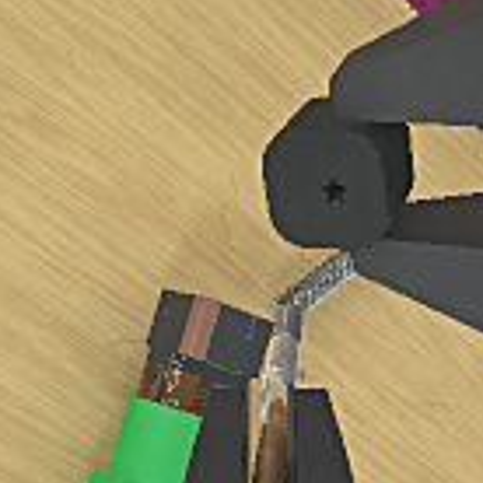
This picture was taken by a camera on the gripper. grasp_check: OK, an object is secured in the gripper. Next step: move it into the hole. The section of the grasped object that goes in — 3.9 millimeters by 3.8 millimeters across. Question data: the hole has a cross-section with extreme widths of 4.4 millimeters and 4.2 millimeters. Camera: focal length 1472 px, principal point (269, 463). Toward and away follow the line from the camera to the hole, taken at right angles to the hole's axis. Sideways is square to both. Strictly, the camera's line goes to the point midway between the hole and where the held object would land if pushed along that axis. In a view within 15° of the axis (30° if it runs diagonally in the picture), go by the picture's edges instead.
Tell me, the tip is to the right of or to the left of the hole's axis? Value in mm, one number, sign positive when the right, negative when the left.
5
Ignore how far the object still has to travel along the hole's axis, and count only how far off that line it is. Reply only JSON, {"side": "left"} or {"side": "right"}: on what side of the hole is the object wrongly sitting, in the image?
{"side": "right"}
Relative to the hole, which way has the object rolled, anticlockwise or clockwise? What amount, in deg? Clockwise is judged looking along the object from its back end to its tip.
Can't tell exactly from this view: probably between 22.0° clockwise and 15.0° anticlockwise. I'd look again from closer, or from another side.
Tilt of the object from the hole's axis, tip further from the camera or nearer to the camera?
further
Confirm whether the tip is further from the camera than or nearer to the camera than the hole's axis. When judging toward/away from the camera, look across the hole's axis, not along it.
further
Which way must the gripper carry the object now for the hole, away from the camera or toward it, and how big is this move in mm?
Toward the camera, 6 mm.
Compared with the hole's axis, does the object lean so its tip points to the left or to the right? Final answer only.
left
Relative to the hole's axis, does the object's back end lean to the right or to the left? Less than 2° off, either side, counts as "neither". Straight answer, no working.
right
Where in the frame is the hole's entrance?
(334, 191)
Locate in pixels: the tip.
(291, 308)
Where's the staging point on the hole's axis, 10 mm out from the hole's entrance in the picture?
(314, 218)
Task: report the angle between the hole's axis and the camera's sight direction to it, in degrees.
29.5
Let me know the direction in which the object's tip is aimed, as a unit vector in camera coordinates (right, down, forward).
[0.07, -0.54, 0.84]
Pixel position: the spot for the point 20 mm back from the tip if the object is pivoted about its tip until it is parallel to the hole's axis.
(243, 377)
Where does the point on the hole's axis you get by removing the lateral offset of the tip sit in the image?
(283, 259)
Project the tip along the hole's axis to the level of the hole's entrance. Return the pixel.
(341, 238)
